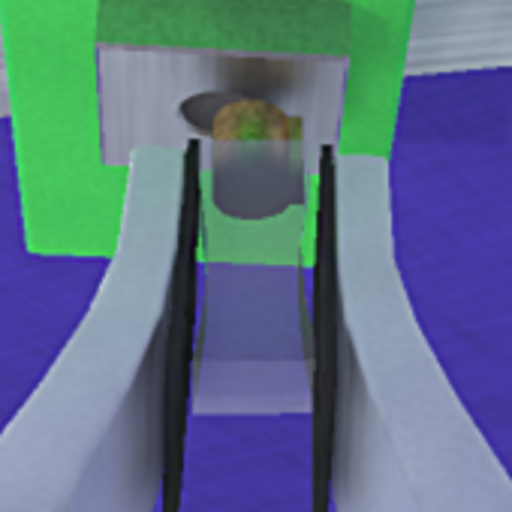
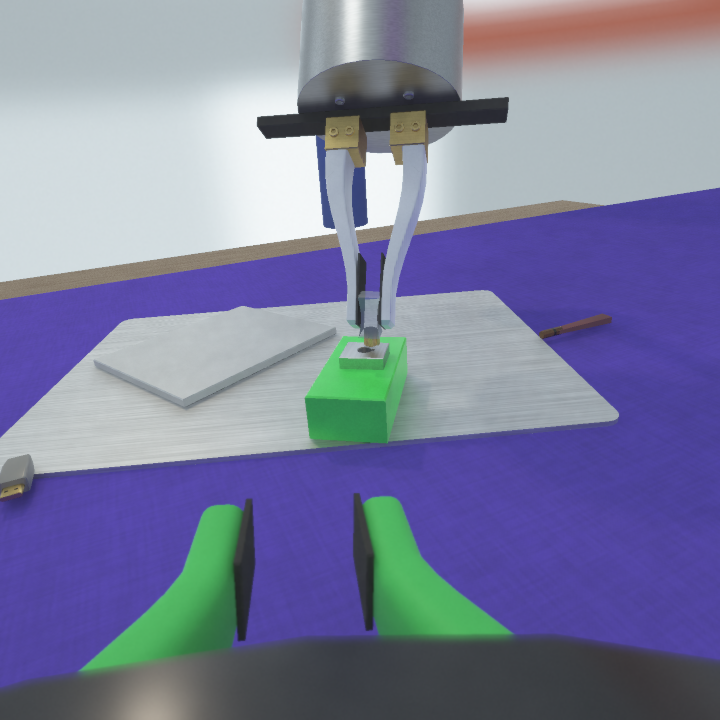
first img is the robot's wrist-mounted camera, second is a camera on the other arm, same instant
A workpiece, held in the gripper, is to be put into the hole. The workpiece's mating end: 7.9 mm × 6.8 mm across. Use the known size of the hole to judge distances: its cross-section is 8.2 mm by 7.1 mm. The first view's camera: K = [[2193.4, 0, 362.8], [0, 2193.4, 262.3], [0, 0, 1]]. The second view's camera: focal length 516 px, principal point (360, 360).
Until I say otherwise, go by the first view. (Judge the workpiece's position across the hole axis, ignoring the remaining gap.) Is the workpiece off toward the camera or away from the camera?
toward the camera

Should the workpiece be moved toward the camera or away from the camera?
away from the camera

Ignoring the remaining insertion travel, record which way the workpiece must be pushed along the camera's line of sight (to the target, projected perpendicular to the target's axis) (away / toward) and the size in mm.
Away, 2 mm

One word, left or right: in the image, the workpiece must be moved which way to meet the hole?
left

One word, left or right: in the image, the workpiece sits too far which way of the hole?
right

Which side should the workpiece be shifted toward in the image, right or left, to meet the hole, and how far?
Left, 3 mm

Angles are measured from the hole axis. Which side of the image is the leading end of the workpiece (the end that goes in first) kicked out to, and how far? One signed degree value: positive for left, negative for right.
2.8°
